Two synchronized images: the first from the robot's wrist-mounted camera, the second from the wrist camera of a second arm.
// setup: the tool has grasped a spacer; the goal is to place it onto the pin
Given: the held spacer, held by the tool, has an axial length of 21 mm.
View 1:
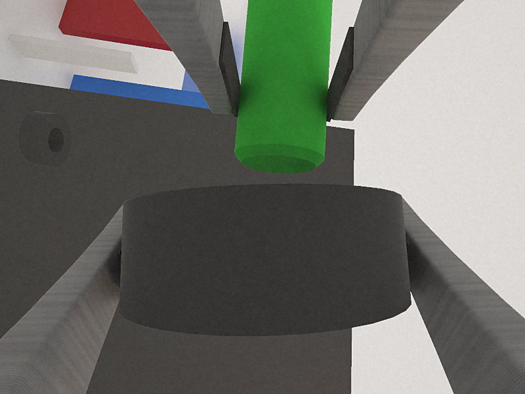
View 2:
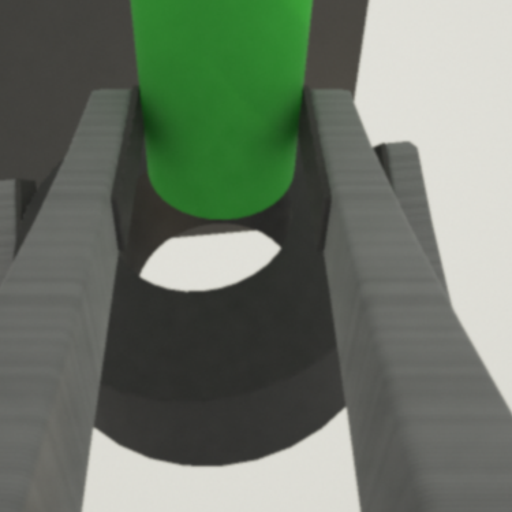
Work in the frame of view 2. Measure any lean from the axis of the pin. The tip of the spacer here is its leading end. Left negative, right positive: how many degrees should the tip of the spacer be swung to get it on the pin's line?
6°

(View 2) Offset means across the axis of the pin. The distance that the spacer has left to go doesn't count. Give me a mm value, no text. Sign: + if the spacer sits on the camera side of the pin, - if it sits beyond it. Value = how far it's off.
-1

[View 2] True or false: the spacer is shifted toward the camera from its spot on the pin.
False

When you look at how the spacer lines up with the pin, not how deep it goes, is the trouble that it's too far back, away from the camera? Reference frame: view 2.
Yes

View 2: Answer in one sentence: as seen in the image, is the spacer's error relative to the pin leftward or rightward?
Its error is leftward.
